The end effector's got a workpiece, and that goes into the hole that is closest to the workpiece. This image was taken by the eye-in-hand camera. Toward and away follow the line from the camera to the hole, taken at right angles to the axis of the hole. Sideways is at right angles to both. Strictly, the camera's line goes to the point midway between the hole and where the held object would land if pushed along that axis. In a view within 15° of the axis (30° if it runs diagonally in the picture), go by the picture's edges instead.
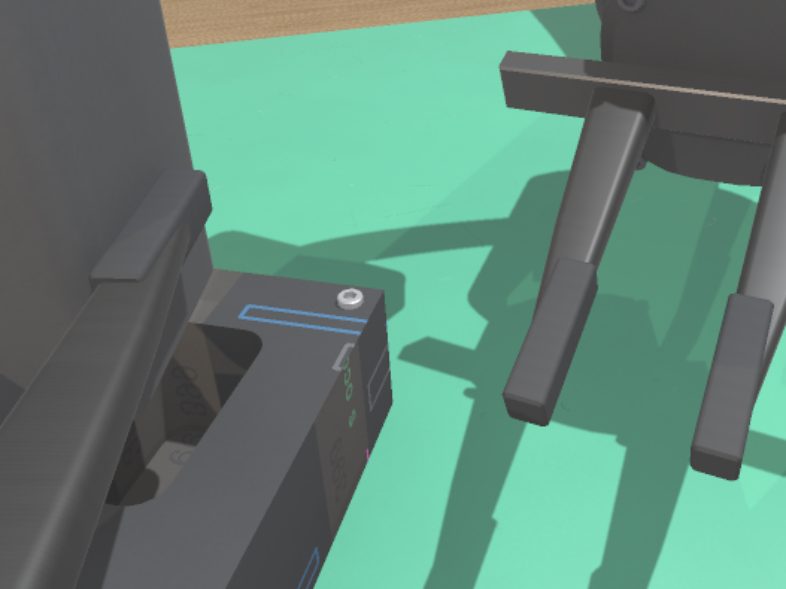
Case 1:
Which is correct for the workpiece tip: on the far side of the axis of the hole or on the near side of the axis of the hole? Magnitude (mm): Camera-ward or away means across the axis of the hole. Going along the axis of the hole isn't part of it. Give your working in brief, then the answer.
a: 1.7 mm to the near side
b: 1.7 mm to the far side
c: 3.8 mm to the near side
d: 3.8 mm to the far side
Leading end at x=101, y=334, hole at x=147, y=399
Gap along the axis ≈ 18.9 mm
Pushed straight in, it lands at x=128, y=421
Its miss has a component of 14.0 px to the near side
Scale that way ≈ 3.7 px/mm
Offset = 14.0 / 3.7 = 3.8 mm
=> c
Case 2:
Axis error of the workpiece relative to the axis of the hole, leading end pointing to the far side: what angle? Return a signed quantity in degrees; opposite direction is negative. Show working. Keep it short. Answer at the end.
If it were straight, the workpiece would be seen about 55° from end-on
It's seen about 54° from end-on
Its tail end leans 55 - 54 = 1° to the near side, so its leading end points to the far side
=> 1
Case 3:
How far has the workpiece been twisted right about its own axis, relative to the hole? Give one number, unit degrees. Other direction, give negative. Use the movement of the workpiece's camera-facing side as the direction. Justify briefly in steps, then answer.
Across its leading end, its midline runs from x=22, y=333 to x=179, y=335
Matched to the hole, that would run from x=31, y=323 to x=172, y=346
So it's rolled about 12° right
=> 12
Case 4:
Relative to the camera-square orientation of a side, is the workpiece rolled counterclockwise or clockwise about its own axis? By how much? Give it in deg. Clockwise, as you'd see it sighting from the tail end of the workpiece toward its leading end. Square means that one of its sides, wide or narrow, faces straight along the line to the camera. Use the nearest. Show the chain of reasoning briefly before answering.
Across its leading end, its midline runs from x=22, y=333 to x=179, y=335
Square to the camera, that would run from x=14, y=360 to x=181, y=310
So it's rolled about 31° clockwise
=> clockwise, 31°
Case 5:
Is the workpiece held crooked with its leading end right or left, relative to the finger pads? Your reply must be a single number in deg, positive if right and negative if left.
0
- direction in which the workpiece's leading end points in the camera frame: [-0.01, 0.84, 0.54]
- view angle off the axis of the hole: 50°
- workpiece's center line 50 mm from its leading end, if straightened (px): x=3, y=24
